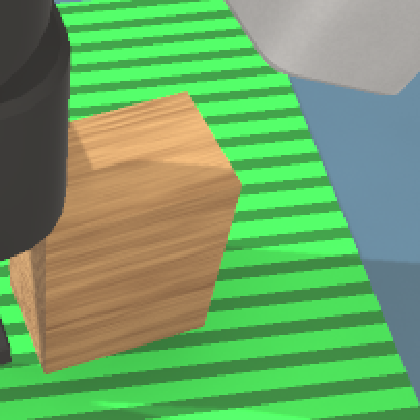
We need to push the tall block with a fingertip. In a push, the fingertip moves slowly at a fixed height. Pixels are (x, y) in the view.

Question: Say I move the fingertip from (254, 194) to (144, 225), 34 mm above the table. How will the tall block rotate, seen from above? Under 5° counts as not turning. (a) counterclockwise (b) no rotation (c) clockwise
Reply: b
